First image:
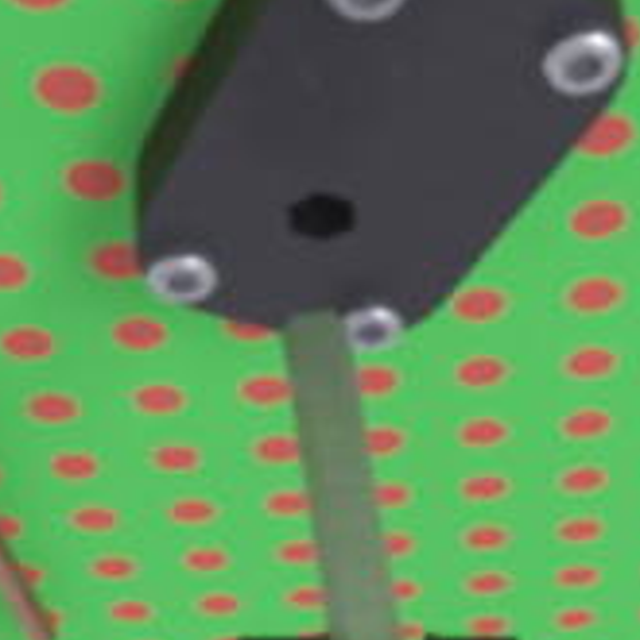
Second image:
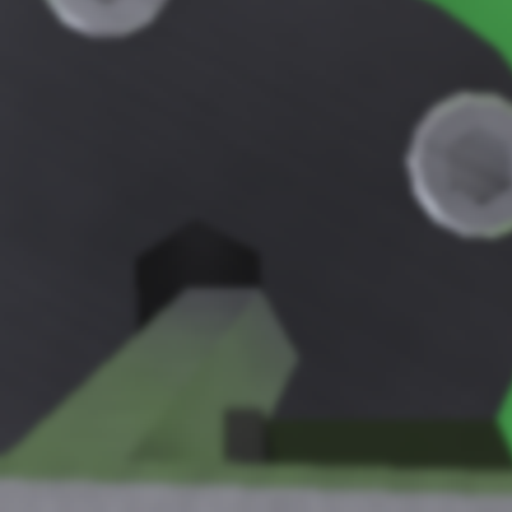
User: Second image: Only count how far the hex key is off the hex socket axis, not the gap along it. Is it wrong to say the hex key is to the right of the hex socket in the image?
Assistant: No
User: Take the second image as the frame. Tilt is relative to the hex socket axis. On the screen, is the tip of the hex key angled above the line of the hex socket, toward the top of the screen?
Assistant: No
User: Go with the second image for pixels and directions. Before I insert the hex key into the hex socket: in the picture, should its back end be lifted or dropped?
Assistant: Dropped
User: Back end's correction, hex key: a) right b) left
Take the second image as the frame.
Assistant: a
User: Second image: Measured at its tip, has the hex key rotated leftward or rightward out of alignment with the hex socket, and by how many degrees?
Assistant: Rightward, 5.6°
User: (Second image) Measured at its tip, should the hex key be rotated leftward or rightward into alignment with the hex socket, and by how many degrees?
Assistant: Leftward, 5.6°
